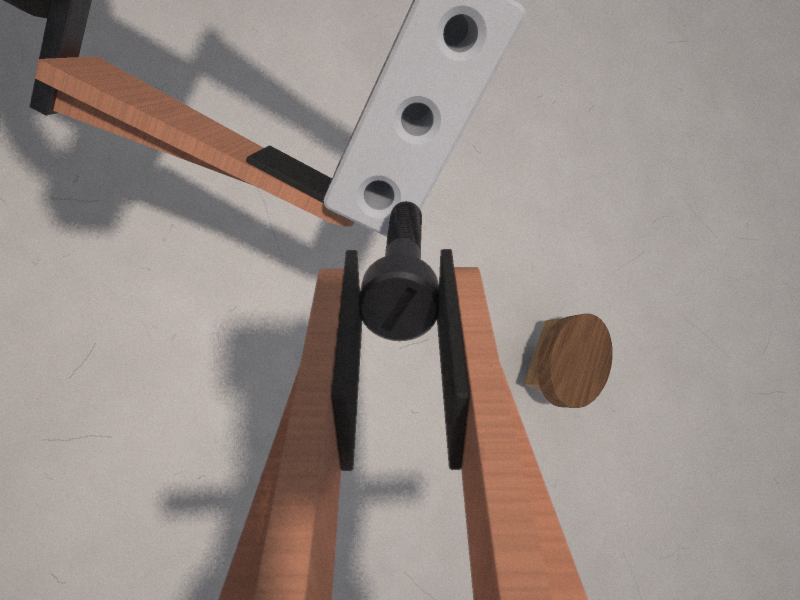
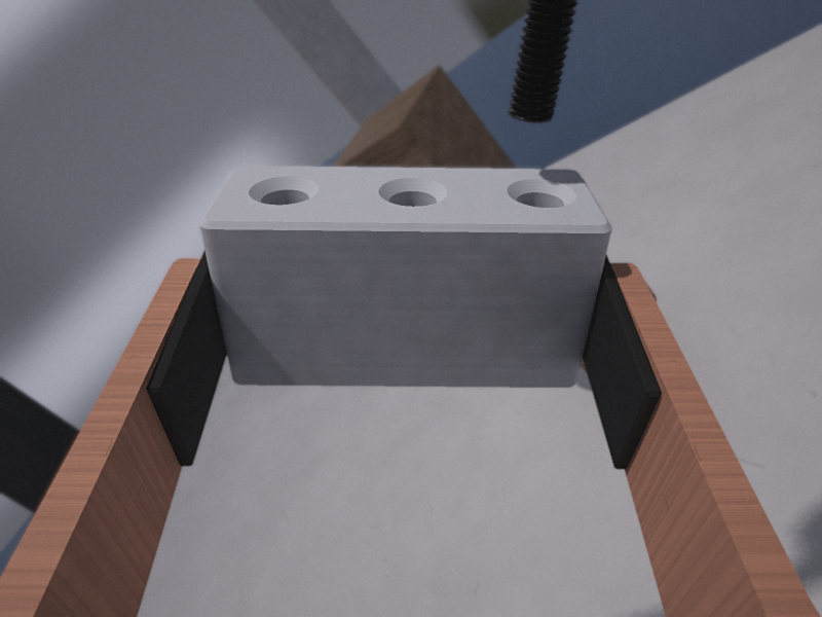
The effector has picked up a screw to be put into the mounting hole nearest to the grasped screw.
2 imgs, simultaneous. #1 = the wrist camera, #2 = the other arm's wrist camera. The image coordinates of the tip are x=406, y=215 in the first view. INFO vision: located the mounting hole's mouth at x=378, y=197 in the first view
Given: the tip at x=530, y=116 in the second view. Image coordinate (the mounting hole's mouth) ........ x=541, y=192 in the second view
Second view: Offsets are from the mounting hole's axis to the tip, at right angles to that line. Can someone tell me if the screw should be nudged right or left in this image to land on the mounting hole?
It should be nudged right.

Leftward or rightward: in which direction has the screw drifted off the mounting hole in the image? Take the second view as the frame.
Leftward

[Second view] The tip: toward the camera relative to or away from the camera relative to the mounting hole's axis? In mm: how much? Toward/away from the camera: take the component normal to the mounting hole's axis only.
away, 6.4 mm
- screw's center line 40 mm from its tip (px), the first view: x=399, y=296
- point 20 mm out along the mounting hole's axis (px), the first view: x=375, y=223
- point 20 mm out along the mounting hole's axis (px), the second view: x=559, y=71
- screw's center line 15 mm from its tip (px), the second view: x=548, y=20
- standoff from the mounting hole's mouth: 11.0 mm
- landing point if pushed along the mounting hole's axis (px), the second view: x=522, y=176
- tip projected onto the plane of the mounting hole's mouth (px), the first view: x=406, y=201

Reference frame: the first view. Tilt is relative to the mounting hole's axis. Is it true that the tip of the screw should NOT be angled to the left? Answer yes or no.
no

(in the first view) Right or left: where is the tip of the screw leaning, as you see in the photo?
right
